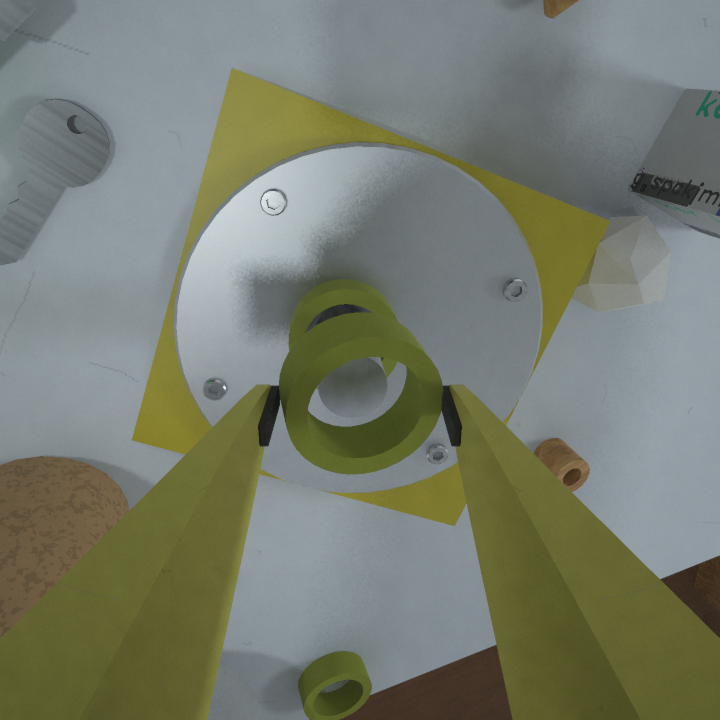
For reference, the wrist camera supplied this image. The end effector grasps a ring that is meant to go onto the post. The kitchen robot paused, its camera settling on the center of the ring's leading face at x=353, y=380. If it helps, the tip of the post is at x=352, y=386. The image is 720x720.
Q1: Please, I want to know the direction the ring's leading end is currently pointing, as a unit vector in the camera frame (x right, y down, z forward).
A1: [-0.23, -0.47, 0.85]
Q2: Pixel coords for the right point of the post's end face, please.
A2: x=387, y=380
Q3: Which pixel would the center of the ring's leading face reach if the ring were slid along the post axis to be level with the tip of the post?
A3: x=349, y=359
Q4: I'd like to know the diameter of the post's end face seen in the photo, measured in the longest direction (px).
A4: 69 px
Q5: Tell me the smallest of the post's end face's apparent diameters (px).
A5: 62 px
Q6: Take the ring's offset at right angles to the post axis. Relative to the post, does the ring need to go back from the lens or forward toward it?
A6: Back from the lens, 6.6 mm.
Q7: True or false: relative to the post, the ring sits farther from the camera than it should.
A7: False
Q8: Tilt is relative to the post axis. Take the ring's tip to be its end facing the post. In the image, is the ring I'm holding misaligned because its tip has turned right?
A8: No
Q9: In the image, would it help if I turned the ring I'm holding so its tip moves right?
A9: Yes
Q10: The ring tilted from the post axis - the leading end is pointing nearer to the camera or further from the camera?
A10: Nearer
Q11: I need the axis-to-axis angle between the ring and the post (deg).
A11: 11°
